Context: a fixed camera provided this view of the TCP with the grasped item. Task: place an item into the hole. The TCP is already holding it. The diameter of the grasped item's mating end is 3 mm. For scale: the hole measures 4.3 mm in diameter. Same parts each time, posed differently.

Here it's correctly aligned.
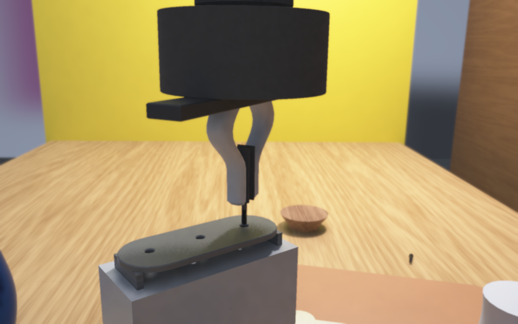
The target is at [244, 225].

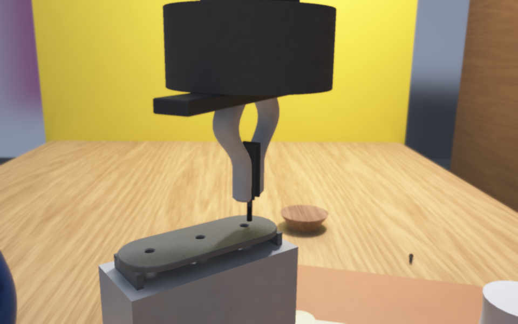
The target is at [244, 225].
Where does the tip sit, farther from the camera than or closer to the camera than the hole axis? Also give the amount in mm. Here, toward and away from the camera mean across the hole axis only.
1 mm closer

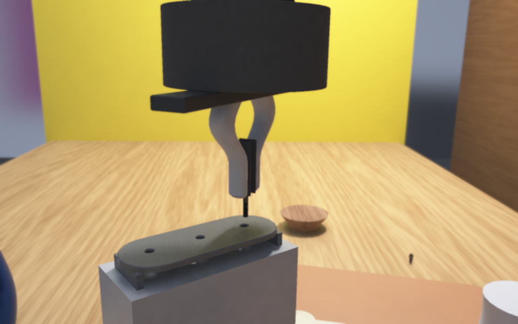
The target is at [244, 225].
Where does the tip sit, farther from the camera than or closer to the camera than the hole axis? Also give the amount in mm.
4 mm farther

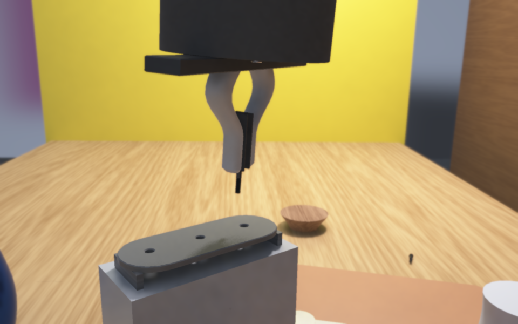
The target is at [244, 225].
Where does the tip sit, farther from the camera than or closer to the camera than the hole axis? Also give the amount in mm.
1 mm closer

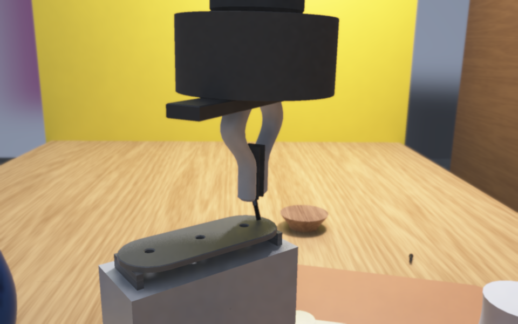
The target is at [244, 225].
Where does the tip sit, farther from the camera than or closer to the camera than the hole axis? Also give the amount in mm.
6 mm farther

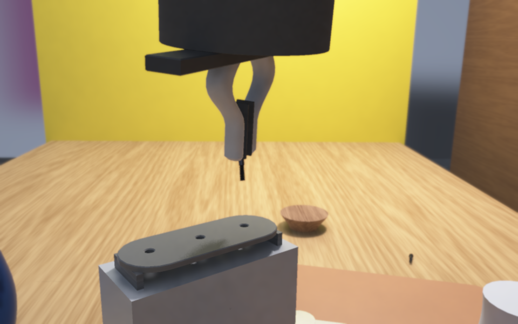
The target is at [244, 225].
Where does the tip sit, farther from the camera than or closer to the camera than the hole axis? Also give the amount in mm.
2 mm farther

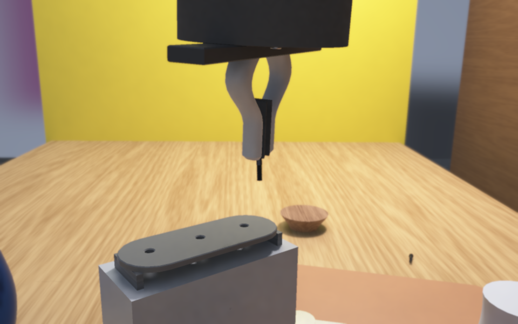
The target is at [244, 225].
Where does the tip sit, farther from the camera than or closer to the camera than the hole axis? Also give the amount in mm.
0 mm

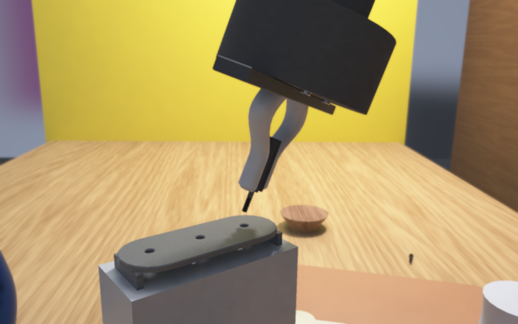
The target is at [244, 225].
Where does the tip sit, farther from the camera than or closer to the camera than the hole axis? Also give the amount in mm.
2 mm farther
